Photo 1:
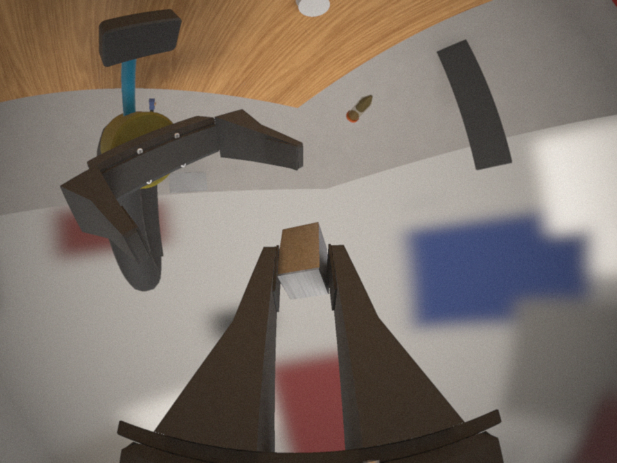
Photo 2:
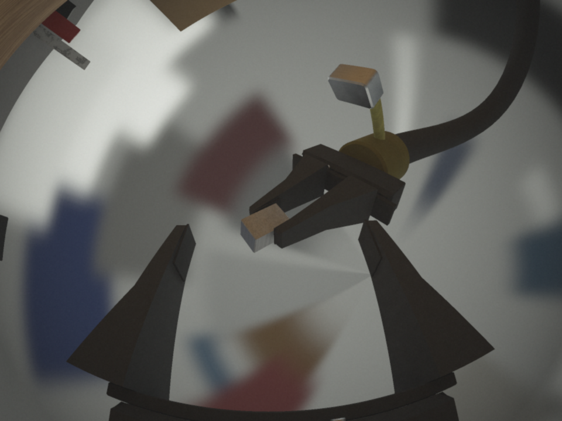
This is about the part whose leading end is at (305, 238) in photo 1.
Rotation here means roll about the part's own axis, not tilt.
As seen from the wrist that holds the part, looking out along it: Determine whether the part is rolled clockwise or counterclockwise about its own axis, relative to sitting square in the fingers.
counterclockwise

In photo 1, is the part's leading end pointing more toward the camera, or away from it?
away

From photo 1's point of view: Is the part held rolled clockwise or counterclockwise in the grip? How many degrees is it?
15° counterclockwise

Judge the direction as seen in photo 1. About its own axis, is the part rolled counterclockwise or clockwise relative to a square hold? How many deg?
15° counterclockwise

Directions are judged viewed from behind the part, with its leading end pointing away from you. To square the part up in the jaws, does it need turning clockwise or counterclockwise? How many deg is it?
15° clockwise
